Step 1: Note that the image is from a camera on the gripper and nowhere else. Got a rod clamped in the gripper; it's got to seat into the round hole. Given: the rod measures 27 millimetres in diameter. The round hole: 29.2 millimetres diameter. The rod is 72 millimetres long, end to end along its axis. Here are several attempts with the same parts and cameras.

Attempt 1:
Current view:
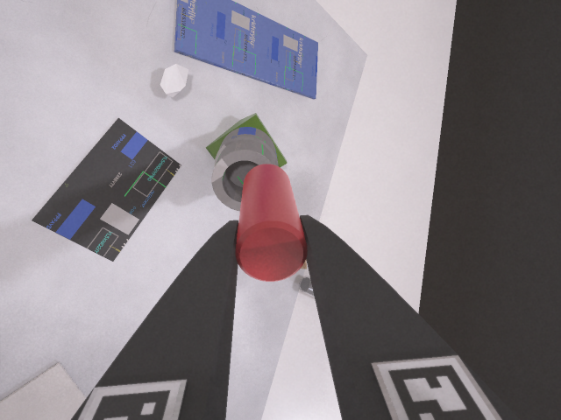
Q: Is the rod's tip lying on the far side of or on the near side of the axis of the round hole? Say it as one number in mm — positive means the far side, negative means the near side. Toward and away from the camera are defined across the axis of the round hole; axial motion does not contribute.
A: -6

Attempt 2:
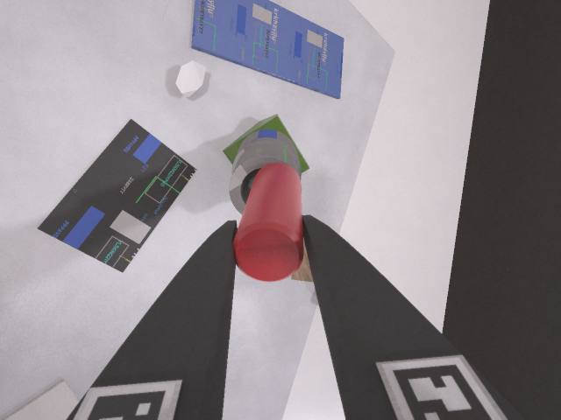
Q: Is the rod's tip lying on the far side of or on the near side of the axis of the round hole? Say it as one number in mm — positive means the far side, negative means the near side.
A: -5

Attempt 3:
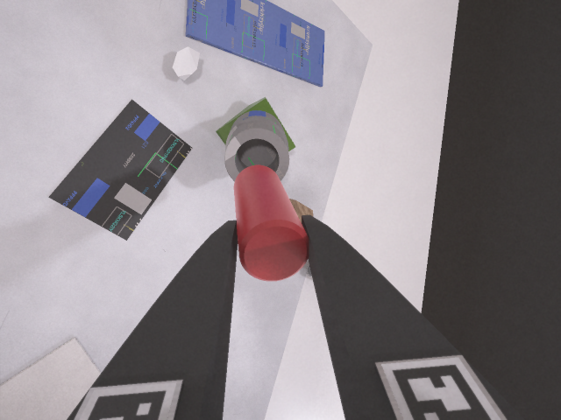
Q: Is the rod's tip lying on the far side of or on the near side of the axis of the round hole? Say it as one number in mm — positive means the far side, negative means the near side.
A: 6

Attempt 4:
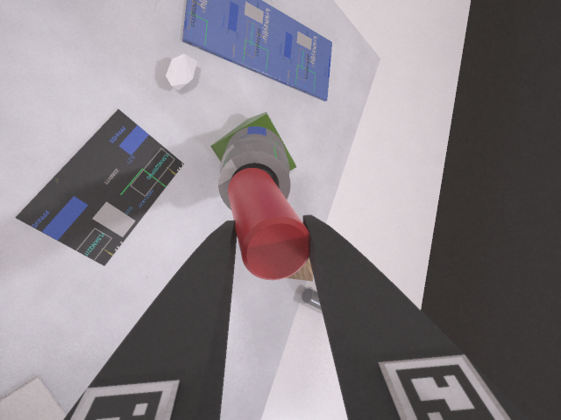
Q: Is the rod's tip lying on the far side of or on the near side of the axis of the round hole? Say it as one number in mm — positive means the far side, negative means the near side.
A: 0

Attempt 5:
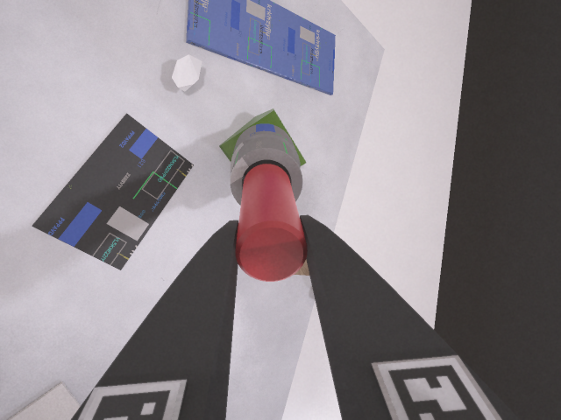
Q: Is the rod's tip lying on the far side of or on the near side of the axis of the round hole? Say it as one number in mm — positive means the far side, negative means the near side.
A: 0

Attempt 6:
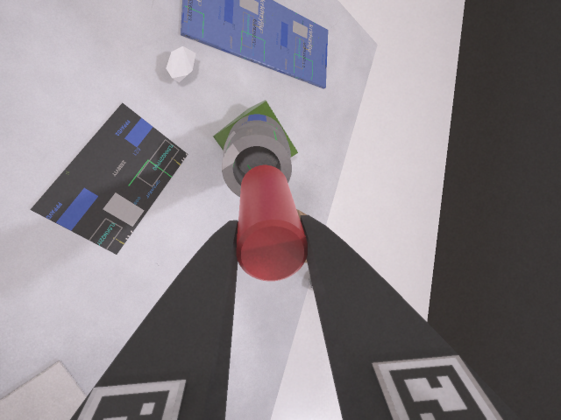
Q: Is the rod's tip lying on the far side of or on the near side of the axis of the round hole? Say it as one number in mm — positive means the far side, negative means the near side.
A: 6

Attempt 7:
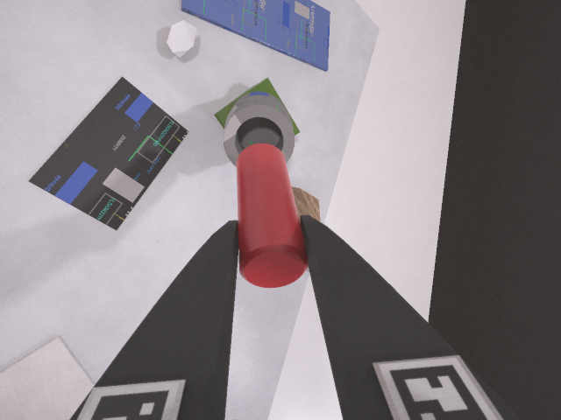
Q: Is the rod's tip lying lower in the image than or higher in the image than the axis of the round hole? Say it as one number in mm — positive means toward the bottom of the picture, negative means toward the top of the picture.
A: 7

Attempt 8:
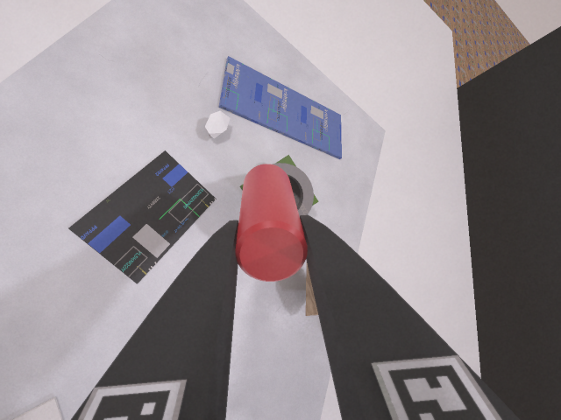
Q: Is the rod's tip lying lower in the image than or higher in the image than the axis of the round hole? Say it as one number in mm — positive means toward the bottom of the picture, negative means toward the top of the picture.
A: -7
